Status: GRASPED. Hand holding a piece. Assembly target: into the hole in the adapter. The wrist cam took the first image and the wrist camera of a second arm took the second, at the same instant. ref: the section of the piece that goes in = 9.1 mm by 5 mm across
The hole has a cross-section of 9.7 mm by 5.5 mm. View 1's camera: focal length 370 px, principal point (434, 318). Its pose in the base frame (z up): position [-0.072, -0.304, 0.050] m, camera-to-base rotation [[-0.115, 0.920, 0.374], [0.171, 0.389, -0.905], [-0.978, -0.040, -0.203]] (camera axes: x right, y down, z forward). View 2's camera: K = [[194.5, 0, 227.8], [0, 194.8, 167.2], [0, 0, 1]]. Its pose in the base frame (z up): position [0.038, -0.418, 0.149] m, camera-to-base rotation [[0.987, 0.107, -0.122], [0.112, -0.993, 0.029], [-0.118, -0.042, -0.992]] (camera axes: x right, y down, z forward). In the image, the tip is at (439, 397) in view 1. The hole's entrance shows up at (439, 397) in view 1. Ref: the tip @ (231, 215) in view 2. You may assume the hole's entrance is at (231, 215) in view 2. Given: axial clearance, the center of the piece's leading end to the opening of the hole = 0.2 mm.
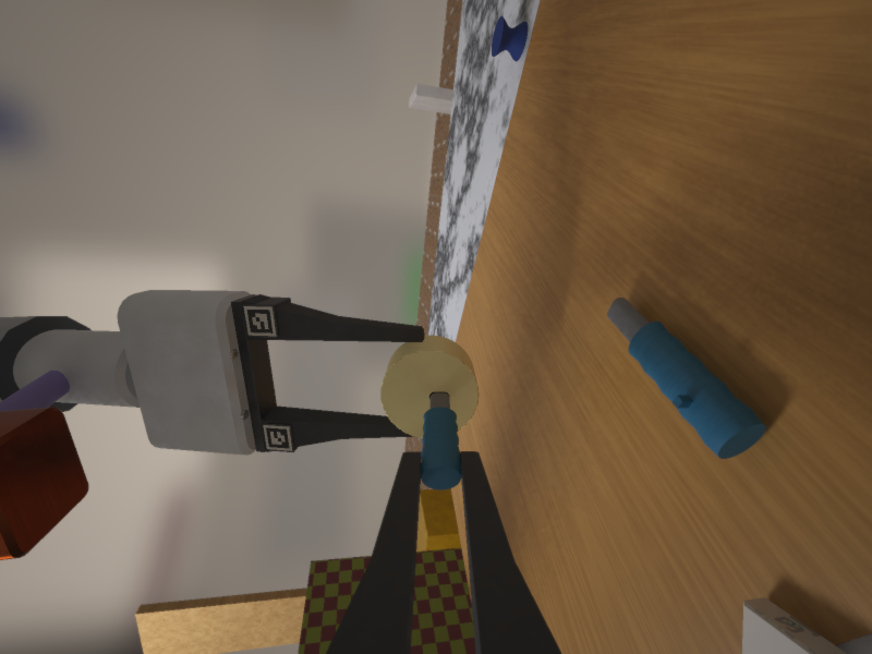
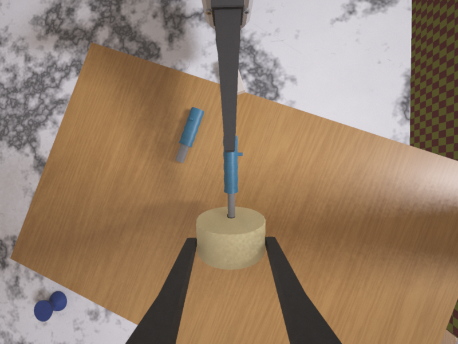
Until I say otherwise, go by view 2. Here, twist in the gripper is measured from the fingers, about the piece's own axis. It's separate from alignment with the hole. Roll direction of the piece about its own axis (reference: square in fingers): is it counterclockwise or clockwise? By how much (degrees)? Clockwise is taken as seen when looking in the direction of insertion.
0°
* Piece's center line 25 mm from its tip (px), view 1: (440, 427)
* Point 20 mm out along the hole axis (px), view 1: (439, 419)
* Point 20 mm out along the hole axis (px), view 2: (230, 187)
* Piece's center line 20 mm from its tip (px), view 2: (231, 187)
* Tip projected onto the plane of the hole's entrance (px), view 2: (231, 215)
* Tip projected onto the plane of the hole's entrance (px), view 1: (439, 397)
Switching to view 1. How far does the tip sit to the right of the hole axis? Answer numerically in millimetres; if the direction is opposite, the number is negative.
0.2
